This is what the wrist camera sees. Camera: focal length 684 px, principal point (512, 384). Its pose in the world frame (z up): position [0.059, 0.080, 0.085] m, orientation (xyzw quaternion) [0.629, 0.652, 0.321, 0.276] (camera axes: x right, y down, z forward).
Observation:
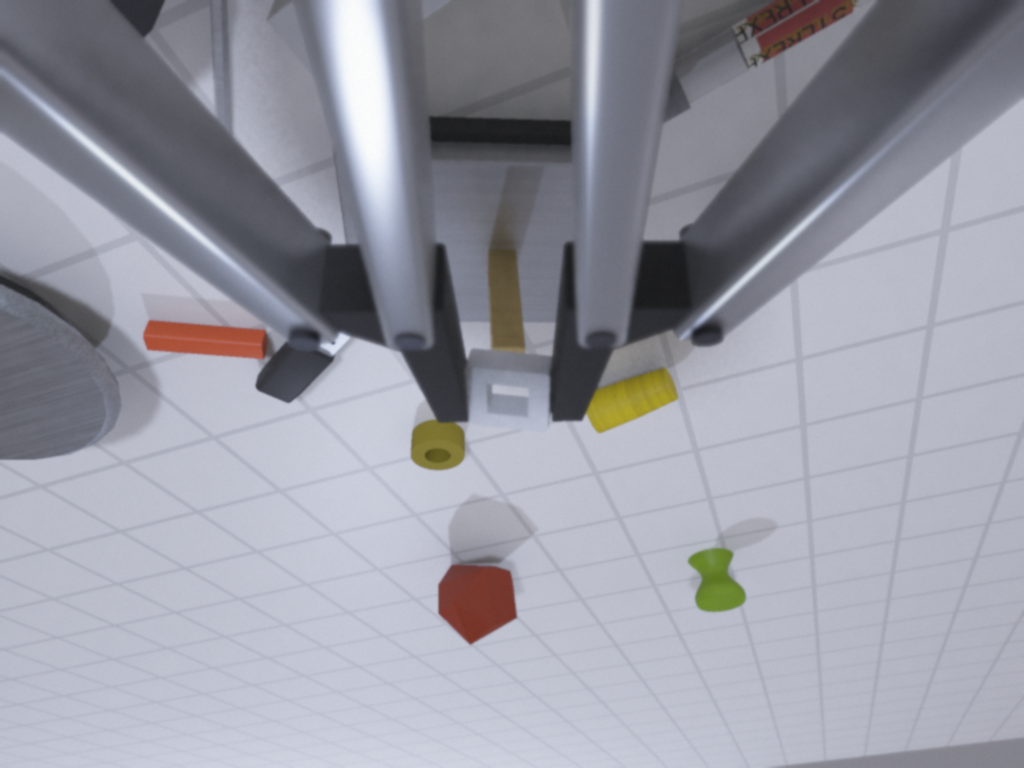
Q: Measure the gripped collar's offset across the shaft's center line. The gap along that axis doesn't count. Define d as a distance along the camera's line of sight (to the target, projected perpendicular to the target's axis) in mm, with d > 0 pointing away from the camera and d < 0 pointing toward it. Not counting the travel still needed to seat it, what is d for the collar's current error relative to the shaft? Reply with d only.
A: -3.4
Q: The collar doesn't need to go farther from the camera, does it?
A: Yes, it does.
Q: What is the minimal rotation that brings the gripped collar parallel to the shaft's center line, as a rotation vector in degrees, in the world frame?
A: [-12, -1, -1]
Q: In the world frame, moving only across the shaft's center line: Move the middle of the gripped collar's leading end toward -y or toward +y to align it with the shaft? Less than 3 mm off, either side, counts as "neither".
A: neither
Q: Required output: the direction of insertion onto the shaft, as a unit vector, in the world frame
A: [0.10, 0.00, -0.99]
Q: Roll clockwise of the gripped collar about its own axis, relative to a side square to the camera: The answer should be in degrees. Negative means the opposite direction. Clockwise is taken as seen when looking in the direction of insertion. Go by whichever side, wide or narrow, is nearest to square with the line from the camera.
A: -10
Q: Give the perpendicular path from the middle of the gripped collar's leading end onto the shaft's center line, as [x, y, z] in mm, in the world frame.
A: [3.4, -0.1, 0.3]
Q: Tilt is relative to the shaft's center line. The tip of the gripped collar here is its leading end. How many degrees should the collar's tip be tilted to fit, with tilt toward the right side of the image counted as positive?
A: -12°
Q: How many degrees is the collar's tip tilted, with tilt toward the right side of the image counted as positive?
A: 12°
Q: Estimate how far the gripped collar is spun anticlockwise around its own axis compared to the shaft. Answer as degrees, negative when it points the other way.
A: +4
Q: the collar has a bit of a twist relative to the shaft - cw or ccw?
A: ccw
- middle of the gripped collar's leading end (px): (512, 380)
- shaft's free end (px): (508, 359)
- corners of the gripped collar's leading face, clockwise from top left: (470, 346), (553, 354), (551, 412), (474, 404)
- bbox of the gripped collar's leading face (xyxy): [470, 346, 553, 412]
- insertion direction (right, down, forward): [-0.05, -0.70, 0.72]
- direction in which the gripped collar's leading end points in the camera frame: [0.16, -0.69, 0.70]
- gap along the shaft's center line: 10.2 mm
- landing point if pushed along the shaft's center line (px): (509, 348)
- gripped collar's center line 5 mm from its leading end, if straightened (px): (513, 398)
